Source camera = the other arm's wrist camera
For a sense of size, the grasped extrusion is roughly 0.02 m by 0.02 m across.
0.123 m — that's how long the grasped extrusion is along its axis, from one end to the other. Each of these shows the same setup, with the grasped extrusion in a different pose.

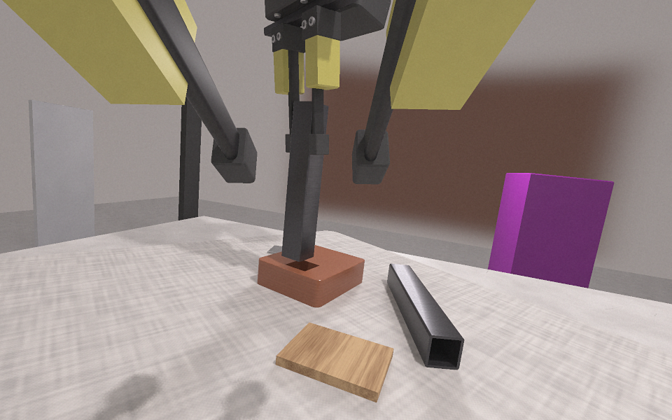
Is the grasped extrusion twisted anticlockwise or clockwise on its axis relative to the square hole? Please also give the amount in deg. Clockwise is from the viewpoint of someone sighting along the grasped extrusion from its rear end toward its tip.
0°

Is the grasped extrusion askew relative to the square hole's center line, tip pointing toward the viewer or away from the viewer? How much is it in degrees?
Away, 1°

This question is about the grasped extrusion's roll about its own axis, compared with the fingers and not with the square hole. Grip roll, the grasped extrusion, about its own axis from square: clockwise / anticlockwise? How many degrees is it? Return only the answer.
Anticlockwise, 17°

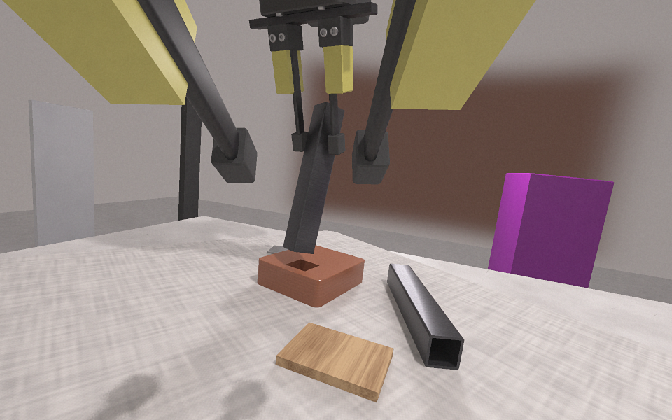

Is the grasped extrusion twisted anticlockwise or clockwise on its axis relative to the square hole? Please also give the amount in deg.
Clockwise, 23°

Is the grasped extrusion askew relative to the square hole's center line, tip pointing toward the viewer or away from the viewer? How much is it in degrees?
Toward, 10°

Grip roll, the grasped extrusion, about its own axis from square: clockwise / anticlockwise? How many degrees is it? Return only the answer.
Clockwise, 29°
